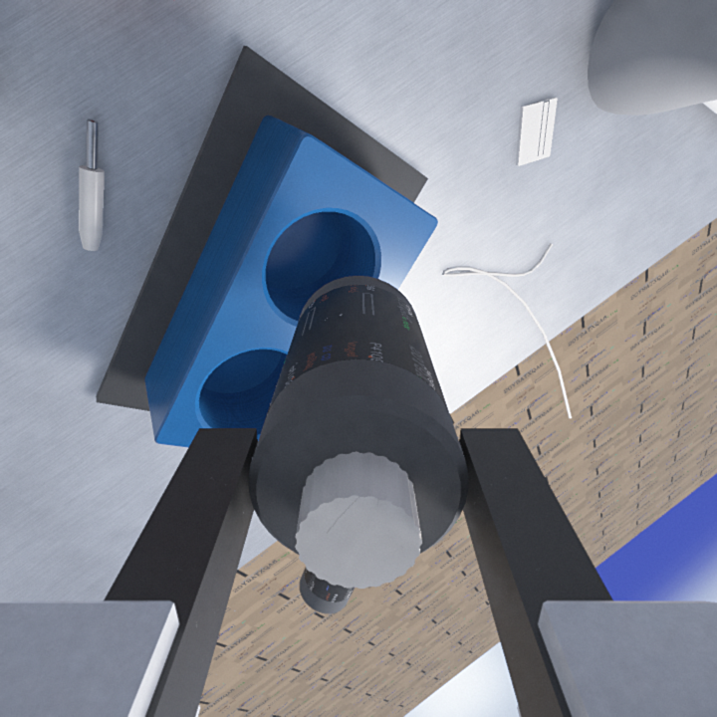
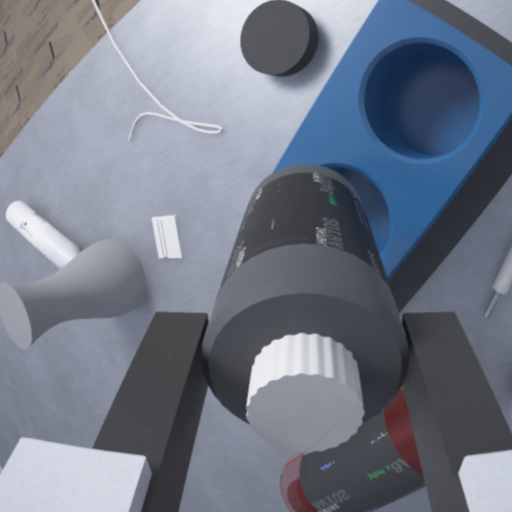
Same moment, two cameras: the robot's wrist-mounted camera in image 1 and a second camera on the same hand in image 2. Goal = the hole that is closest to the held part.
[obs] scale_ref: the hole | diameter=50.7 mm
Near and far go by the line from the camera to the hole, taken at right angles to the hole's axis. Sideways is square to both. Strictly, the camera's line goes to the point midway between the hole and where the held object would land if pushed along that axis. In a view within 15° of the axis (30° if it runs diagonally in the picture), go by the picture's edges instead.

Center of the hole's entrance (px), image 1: [324, 272]
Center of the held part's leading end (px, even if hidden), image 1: [358, 333]
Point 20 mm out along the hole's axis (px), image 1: [344, 292]
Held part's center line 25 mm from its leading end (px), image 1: [358, 362]
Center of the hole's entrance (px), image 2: [336, 221]
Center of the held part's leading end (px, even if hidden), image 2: [305, 219]
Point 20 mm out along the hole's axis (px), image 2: [318, 230]
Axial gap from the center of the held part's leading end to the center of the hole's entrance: 38 mm
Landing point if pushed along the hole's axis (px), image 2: [341, 204]
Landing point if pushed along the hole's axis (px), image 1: [320, 290]
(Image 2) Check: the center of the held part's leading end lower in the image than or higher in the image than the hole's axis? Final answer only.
Higher
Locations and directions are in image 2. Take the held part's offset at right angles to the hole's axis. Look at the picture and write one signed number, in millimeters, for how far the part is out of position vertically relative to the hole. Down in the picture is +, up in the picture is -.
-6 mm
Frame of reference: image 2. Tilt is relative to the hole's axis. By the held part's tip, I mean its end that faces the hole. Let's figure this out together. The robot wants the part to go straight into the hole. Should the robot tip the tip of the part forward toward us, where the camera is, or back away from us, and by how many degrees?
Forward toward us, 18.2 degrees.
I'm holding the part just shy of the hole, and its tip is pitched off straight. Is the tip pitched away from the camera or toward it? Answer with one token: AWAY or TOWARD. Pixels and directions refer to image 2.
AWAY
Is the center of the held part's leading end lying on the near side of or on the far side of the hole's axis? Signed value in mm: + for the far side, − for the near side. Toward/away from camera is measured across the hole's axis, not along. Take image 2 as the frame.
-6
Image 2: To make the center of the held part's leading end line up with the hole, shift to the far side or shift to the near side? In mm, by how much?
6 mm to the far side
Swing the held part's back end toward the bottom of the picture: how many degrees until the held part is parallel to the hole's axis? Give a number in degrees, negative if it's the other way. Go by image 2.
-20.8
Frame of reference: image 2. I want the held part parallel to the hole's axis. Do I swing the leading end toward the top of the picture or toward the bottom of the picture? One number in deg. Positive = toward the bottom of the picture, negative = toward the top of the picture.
20.8
